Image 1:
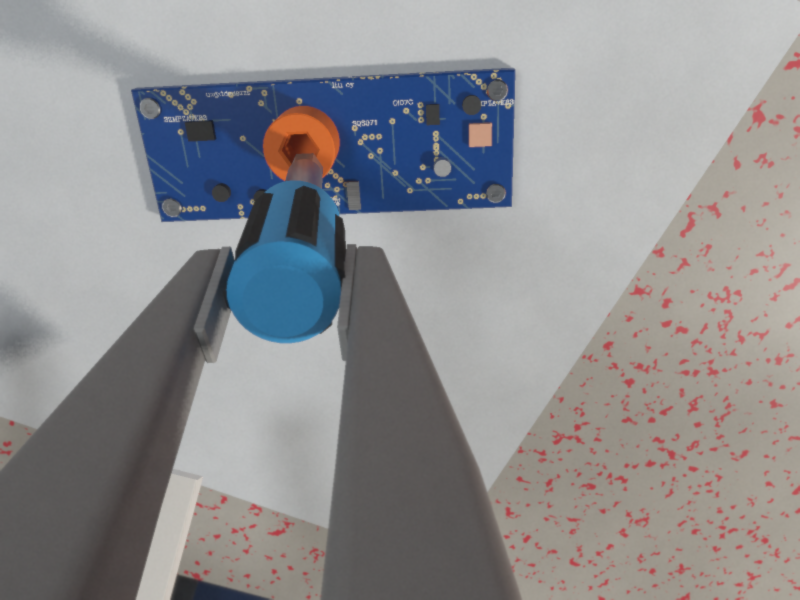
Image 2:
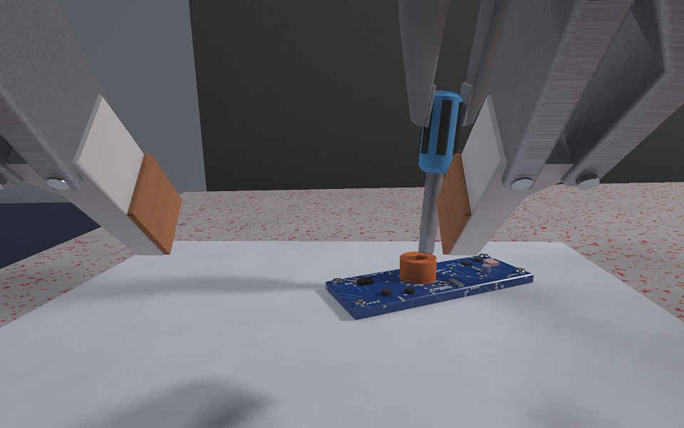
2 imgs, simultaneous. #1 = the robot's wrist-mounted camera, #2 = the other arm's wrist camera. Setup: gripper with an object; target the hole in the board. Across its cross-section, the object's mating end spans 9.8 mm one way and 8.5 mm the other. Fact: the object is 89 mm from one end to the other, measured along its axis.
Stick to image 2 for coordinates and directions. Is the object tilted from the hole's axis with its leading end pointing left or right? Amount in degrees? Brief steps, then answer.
Leading end at [425, 252]
50 mm back along its center line: [436, 165]
If it were straight, that would be at [427, 165]
The difference has a component of 8.7 px right
At about 1.84 px/mm, that's 8.7 / 1.84 = 4.7 mm
Its rear end leans asin(4.7 / 50) = 5° that way, so its leading end points left
Answer: 5° left
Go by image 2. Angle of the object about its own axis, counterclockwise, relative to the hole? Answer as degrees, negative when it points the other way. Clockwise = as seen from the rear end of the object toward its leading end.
-1
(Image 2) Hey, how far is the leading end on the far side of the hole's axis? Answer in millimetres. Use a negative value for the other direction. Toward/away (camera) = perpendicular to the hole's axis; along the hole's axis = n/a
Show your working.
Image 2: leading end at [425, 252], hole at [418, 256]
Image 1: leading end at [306, 167], hole at [298, 150]
Let g be the gap along the axis, d the offset away from image 2's camera, and s the offset to the right in image 2
s ≈ 4.3 mm
In image 2 it looks 2.9 mm out along the axis: 0.95 g + 0.31 d = 2.9
In image 1 it looks 2.7 mm out along the axis: 0.28 g - 0.95 d - 0.13 s = 2.7
Solving: g = 3.8 mm, d = -2.3 mm
Answer: -2.3
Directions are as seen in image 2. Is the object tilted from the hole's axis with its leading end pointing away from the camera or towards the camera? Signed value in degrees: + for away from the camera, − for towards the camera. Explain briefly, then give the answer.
If it were straight, the object would be seen about 72° from end-on
It's seen about 76° from end-on
Its rear end leans 76 - 72 = 4° away from the camera, so its leading end points towards the camera
Answer: -4
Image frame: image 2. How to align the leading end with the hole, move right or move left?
left
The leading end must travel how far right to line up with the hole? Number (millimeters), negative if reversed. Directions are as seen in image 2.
-4.3
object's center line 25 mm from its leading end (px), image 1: [302, 192]
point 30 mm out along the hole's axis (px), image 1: [279, 177]
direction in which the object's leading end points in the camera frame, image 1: [-0.09, -0.44, 0.89]
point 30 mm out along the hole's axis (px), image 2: [418, 206]
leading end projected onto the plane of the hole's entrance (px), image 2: [425, 258]
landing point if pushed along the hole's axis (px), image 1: [308, 164]
